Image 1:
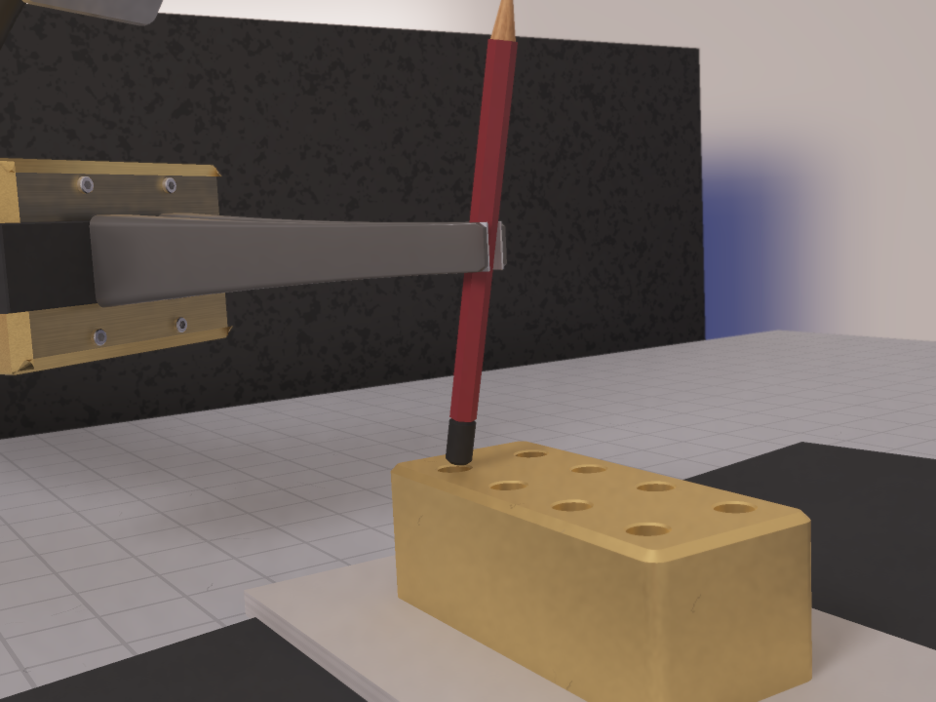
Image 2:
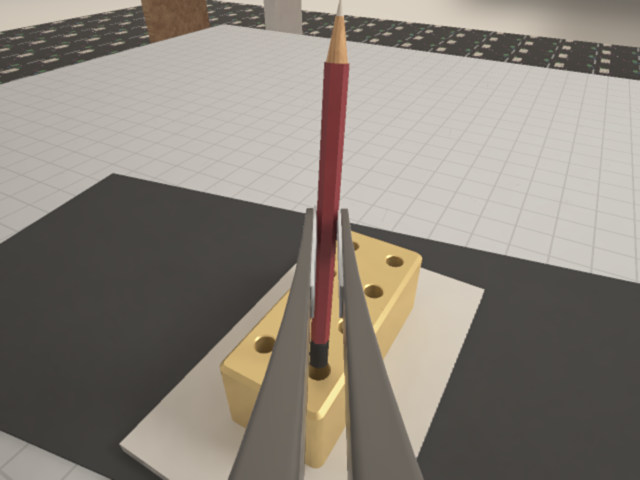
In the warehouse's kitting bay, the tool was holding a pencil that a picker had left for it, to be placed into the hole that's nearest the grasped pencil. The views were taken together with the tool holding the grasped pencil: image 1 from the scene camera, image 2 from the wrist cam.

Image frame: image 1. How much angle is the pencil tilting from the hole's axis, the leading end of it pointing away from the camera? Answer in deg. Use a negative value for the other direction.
8

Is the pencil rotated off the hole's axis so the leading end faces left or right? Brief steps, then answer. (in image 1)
Leading end at (458, 462)
50 mm back along its center line: (477, 277)
If it were straight, that would be at (449, 273)
The difference has a component of 28.2 px right
At about 3.89 px/mm, that's 28.2 / 3.89 = 7.2 mm
Its upper end leans asin(7.2 / 50) = 8° that way, so its leading end points left
=> Left

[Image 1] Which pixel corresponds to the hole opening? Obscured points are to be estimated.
(454, 468)

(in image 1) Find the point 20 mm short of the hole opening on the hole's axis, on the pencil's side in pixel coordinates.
(450, 394)

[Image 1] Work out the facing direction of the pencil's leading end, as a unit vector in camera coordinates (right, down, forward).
[-0.10, 0.96, 0.25]

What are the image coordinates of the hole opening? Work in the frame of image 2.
(318, 369)

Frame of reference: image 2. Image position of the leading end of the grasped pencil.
(318, 363)

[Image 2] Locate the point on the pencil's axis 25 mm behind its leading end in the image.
(321, 310)

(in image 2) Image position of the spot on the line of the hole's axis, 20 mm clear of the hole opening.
(317, 335)

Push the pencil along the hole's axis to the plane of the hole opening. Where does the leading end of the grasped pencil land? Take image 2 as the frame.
(318, 366)

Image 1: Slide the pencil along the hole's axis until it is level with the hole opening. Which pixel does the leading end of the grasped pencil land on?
(458, 468)
